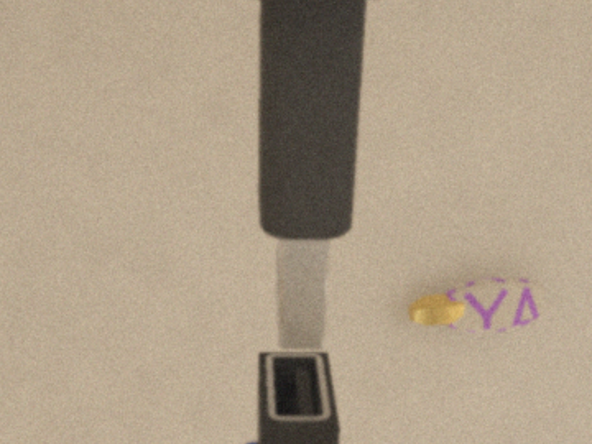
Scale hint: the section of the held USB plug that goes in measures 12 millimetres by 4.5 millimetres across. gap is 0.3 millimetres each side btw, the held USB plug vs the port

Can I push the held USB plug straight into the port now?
Yes. It's lined up and straight, so push it straight in.
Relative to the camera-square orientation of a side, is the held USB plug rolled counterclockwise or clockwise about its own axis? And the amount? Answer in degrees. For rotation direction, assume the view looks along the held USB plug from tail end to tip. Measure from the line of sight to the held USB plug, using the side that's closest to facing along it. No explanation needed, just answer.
4 degrees counterclockwise
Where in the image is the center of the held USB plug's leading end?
(298, 322)
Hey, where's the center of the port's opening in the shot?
(296, 385)
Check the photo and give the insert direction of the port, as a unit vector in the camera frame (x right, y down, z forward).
[0.00, 0.85, 0.53]
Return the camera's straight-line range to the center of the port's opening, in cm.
10.3 cm
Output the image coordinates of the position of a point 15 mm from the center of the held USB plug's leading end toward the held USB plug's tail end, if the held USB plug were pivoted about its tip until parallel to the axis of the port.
(303, 182)
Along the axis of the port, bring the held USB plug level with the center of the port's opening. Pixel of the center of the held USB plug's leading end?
(296, 385)
